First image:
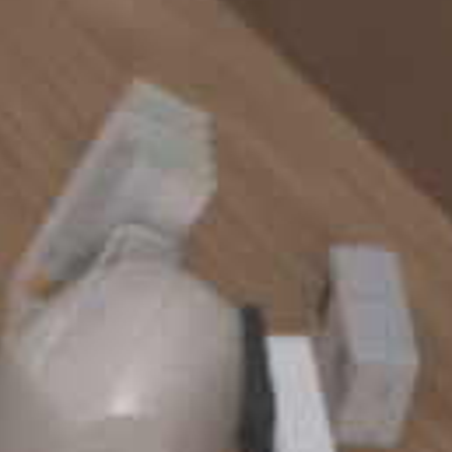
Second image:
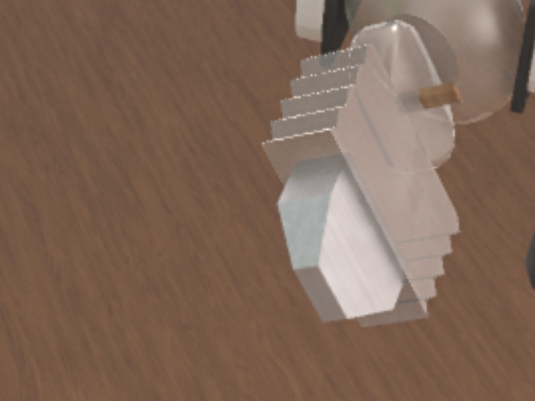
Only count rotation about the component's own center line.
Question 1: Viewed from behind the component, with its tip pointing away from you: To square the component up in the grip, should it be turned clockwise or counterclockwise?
Counterclockwise

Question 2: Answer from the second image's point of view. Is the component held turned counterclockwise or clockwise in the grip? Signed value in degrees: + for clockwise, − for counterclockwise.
-30
